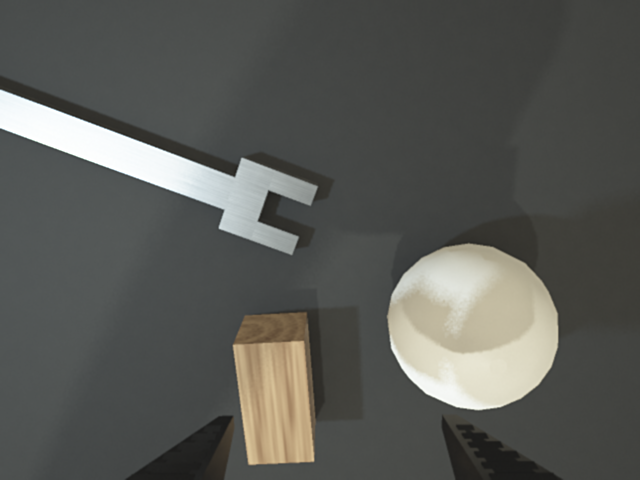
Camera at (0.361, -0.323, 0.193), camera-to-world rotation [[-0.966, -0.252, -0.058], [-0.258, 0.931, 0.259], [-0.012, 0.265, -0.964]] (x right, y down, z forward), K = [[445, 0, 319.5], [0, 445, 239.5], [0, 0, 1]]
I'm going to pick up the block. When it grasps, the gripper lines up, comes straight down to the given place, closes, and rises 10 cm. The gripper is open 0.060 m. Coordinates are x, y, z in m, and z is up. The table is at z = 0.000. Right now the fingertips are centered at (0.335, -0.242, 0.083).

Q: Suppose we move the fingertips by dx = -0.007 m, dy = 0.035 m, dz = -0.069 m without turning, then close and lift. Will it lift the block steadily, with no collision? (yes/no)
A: no
